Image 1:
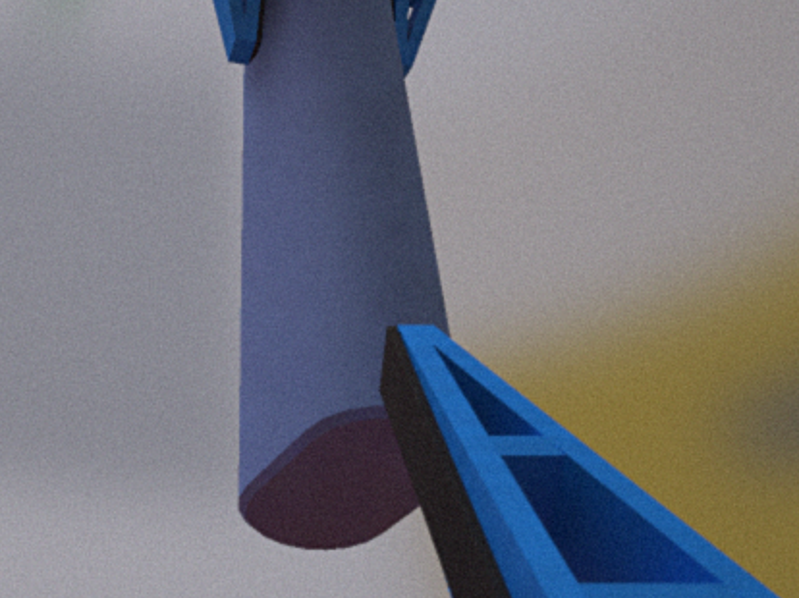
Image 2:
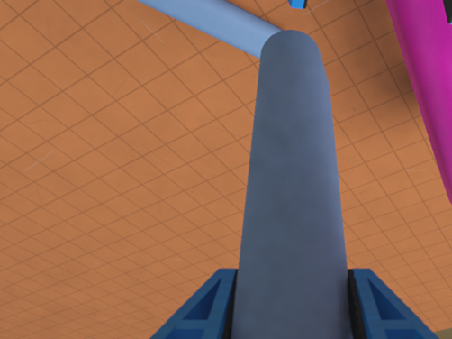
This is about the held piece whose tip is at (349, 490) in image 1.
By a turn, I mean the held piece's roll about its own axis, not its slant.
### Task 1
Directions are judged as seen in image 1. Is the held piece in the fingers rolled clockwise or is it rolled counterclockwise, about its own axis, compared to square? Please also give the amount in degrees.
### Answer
clockwise, 17°

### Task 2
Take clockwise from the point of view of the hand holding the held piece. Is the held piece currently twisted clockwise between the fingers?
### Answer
no

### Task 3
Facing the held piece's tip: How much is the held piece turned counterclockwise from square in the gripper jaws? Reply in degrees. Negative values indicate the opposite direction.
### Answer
-17

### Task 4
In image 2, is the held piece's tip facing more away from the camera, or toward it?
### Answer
away
